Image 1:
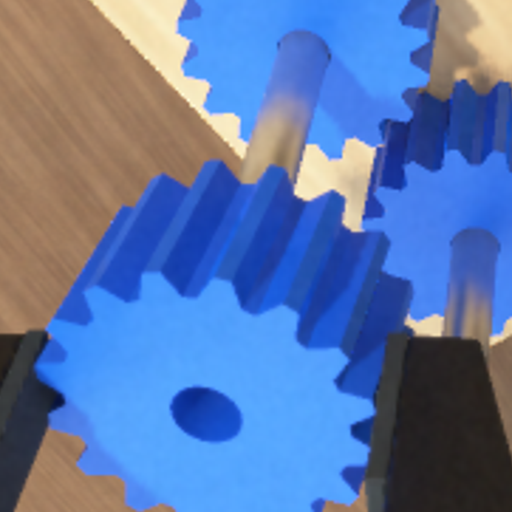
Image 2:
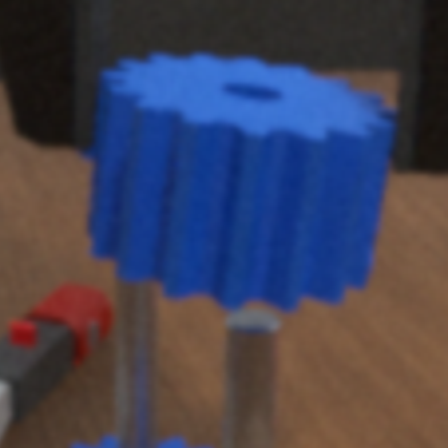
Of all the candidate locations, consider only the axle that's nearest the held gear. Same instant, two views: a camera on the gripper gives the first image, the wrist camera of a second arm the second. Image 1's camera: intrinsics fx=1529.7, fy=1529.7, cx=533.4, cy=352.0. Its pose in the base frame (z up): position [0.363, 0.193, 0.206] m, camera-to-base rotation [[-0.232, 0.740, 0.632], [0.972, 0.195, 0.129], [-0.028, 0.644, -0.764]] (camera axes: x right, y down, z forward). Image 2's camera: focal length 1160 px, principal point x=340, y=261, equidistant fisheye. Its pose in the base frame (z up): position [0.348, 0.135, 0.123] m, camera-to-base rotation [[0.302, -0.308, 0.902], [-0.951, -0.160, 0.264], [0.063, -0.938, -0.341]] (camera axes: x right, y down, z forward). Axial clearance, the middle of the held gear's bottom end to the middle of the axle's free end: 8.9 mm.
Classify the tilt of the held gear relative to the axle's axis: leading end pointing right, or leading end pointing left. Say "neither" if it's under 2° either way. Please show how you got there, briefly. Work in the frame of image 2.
Leading end at x=229, y=249
10 mm back along its center line: x=240, y=171
If it were straight, that would be at x=232, y=169
The difference has a component of 8.4 px right
At about 8.55 px/mm, that's 8.4 / 8.55 = 1.0 mm
Its tail end leans asin(1.0 / 10) = 6° that way, so its leading end points left
So: Left
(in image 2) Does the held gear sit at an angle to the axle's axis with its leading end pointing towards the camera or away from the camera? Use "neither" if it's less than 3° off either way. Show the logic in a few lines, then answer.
Leading end at x=229, y=249
10 mm back along its center line: x=240, y=171
If it were straight, that would be at x=232, y=169
The difference has a component of 0.8 px towards the camera
At about 2.31 px/mm, that's 0.8 / 2.31 = 0.3 mm
Its tail end leans asin(0.3 / 10) = 2° that way, so its leading end points away from the camera
So: neither
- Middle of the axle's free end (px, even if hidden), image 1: x=246, y=252
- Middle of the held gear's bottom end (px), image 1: x=260, y=296
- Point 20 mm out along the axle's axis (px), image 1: x=212, y=368
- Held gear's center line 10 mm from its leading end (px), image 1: x=233, y=354
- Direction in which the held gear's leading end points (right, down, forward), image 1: [0.13, -0.62, 0.77]
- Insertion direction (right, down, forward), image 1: [0.03, -0.64, 0.76]
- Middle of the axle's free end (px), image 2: x=253, y=318
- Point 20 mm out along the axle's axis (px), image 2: x=259, y=160
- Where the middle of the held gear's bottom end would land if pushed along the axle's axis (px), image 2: x=227, y=318
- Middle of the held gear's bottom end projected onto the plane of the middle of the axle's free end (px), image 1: x=273, y=247
